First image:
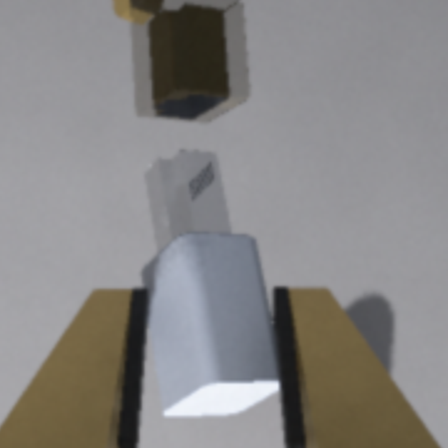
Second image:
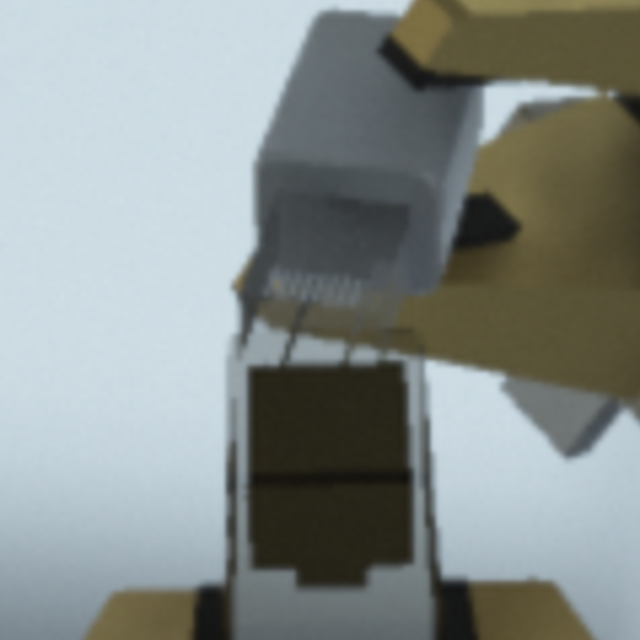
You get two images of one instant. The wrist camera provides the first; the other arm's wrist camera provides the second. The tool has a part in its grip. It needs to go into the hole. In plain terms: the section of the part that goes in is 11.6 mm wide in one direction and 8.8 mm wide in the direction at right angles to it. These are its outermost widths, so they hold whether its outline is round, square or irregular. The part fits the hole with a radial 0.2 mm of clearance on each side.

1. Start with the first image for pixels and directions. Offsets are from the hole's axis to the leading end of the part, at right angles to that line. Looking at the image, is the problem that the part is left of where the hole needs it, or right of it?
It's left of it.

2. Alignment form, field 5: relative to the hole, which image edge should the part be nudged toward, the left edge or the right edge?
Right edge

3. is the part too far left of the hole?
yes

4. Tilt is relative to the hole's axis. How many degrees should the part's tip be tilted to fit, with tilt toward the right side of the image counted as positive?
6°

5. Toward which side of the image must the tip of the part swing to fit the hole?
Right

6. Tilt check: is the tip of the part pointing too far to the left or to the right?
left

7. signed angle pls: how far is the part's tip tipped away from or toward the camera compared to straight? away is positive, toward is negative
+11°

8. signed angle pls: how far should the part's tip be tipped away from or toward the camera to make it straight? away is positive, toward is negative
-11°

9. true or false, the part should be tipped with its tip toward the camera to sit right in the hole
true
